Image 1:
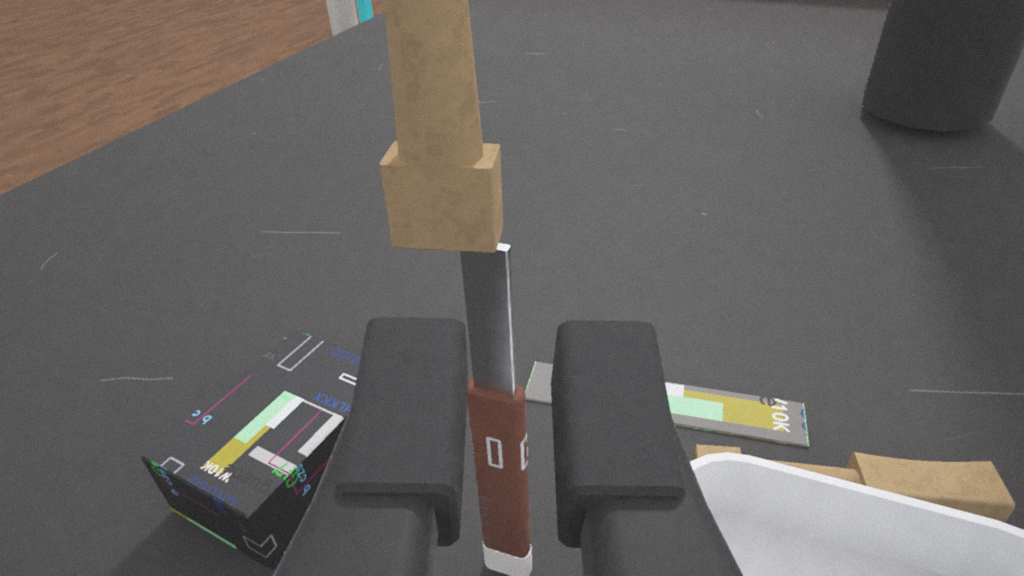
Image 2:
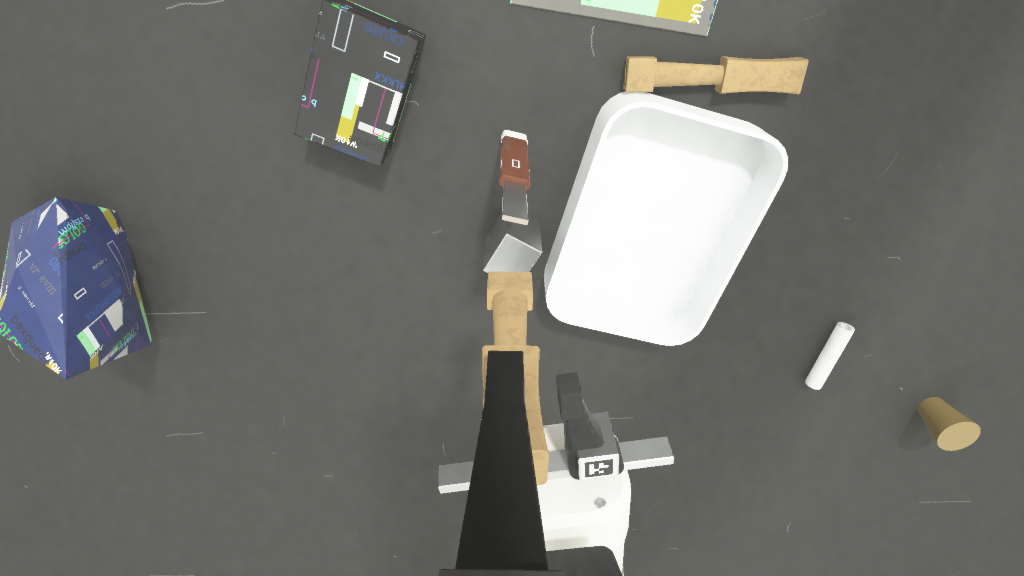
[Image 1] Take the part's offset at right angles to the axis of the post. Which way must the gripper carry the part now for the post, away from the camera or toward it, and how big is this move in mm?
Away from the camera, 17.8 mm.
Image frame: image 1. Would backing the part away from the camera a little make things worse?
No
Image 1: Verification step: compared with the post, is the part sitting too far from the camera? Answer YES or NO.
NO
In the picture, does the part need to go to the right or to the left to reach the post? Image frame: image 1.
It needs to go to the right.
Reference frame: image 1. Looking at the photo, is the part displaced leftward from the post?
Yes
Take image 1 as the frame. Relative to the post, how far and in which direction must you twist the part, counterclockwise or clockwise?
Twist it 12° clockwise.
